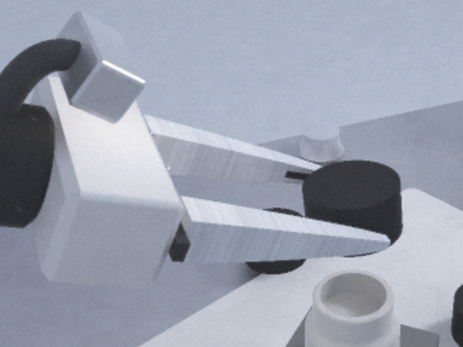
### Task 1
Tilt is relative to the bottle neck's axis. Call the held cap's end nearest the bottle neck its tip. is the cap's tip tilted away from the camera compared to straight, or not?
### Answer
no

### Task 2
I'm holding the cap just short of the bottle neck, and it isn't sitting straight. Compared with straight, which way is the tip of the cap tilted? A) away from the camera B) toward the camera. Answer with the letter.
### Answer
B

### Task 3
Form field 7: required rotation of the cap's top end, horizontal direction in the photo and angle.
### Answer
Right, 5°
